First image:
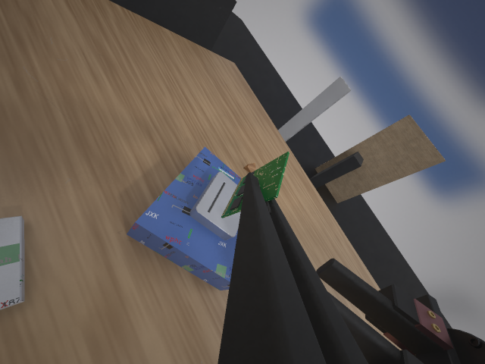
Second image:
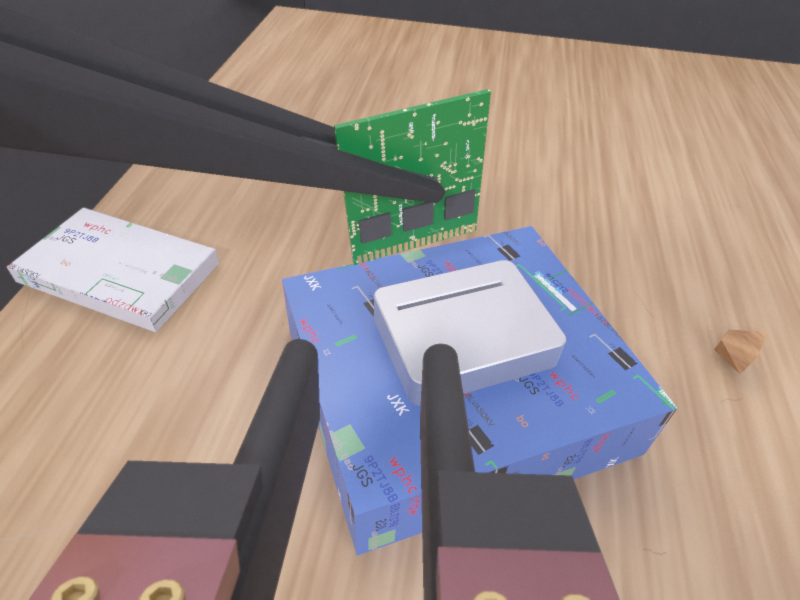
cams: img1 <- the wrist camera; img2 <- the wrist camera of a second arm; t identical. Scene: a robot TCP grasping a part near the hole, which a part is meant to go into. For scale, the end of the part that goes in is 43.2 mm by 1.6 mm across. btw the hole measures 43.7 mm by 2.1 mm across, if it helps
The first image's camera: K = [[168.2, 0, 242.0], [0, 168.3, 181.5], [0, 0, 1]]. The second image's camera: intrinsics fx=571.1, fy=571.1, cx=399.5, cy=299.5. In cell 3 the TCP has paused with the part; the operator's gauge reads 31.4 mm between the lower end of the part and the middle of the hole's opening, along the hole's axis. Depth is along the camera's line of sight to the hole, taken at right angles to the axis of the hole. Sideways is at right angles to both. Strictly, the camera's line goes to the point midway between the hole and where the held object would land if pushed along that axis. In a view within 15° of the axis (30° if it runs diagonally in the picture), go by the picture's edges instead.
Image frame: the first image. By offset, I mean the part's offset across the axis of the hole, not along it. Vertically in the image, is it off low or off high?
Low
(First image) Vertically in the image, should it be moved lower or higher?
Higher
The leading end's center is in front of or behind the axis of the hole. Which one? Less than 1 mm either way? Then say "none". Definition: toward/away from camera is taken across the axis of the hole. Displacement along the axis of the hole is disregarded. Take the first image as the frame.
in front
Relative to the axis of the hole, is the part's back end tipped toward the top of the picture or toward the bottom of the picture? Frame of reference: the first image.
down
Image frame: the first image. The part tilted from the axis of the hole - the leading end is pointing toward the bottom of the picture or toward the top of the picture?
up
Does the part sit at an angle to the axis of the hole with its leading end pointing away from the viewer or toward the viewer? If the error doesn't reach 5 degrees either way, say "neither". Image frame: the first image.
neither
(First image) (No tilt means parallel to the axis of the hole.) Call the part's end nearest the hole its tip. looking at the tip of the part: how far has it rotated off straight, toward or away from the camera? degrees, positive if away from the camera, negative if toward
+4°
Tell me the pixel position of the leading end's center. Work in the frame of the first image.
(232, 196)
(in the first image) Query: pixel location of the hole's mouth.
(217, 195)
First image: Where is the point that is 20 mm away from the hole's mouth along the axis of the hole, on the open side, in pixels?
(229, 186)
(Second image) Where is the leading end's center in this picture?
(415, 246)
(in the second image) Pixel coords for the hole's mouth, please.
(451, 294)
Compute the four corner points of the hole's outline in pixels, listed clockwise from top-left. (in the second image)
(396, 305), (500, 280), (503, 284), (398, 309)
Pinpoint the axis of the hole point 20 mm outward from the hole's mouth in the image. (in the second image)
(457, 256)
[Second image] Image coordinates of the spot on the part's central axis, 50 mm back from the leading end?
(414, 115)
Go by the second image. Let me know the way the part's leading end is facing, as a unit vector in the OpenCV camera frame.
[0.03, 0.62, 0.79]
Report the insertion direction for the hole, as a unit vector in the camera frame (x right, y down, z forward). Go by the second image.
[-0.04, 0.69, 0.73]
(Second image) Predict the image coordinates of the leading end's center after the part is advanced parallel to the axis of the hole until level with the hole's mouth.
(410, 310)
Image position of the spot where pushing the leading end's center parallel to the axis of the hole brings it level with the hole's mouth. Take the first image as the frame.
(212, 210)
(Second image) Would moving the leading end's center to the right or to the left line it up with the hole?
right
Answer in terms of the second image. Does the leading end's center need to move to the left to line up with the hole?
no
